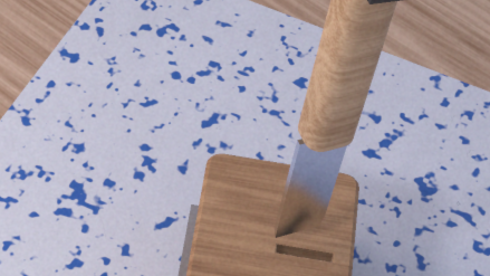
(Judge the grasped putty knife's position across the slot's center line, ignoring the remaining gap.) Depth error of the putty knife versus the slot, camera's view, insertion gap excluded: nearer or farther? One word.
farther

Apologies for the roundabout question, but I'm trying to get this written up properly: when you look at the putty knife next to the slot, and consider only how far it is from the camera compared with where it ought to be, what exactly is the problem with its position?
It's too far from the camera

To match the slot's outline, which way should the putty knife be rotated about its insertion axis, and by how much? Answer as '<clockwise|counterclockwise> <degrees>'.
clockwise 30

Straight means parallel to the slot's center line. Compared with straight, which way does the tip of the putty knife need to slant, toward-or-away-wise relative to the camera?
Toward the camera

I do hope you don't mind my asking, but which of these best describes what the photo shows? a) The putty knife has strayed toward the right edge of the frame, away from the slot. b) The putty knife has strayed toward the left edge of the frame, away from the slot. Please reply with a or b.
b

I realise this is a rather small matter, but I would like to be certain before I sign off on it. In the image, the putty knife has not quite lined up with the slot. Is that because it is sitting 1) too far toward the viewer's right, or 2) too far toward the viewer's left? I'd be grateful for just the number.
2

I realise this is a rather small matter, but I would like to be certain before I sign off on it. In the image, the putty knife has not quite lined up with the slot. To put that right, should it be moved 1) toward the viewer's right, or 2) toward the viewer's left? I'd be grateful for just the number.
1
